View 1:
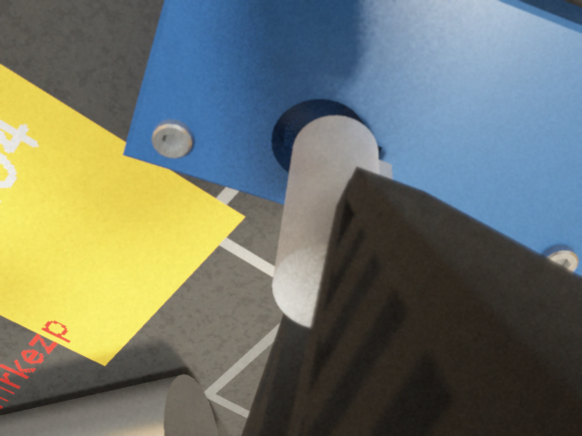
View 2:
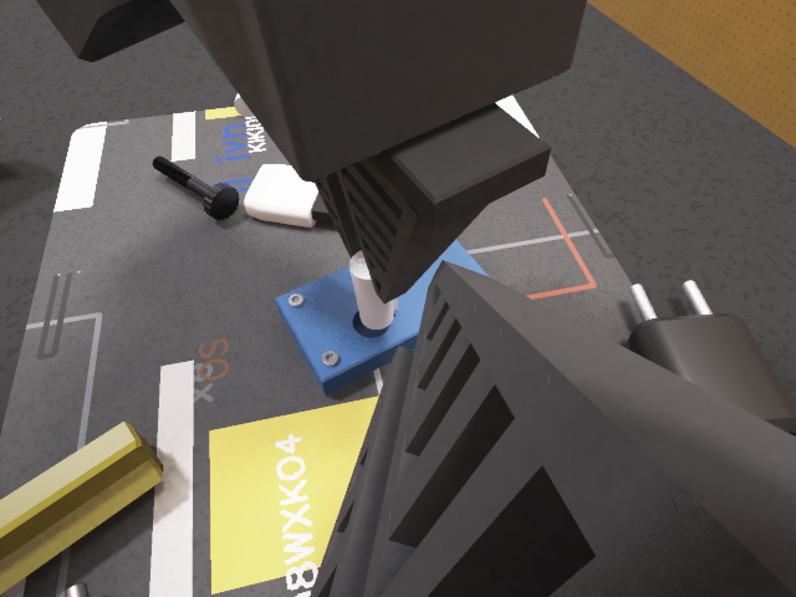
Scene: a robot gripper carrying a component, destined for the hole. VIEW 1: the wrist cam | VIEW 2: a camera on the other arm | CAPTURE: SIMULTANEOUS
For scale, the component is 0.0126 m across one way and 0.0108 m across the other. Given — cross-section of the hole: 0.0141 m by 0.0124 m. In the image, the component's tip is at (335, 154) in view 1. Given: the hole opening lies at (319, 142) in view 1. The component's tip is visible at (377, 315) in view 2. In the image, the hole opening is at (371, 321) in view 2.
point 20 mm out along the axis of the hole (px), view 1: (322, 238)
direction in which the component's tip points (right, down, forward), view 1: [0.07, -0.56, 0.82]
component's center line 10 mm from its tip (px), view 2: (374, 297)
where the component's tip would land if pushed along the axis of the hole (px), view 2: (377, 318)
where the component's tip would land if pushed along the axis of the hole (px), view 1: (334, 146)

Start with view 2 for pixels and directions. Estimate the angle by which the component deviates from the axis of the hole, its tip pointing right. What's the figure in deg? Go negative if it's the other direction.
4

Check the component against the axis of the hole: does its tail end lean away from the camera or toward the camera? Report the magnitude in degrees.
1° toward

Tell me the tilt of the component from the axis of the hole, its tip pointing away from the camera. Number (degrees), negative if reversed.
1

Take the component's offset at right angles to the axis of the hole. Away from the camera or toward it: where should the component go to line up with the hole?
Toward it

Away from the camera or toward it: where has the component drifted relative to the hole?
Away from it

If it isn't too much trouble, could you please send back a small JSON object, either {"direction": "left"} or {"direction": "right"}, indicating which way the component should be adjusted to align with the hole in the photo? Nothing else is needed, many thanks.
{"direction": "left"}

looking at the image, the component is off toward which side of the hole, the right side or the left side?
the right side

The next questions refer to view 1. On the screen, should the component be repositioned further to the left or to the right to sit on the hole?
It should be repositioned further to the left.

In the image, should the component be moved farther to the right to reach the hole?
No
